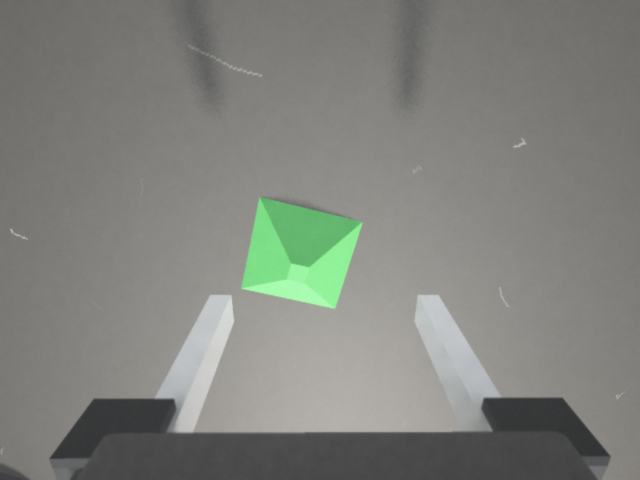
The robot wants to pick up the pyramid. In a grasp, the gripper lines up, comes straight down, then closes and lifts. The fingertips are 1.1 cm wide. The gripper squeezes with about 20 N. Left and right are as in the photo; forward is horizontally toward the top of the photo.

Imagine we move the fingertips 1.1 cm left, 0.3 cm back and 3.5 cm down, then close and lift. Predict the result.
It slips out of the fingers as they lift.

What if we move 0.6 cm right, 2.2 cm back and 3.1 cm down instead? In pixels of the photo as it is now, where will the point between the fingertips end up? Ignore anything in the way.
[335, 309]

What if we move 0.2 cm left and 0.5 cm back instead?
[319, 317]
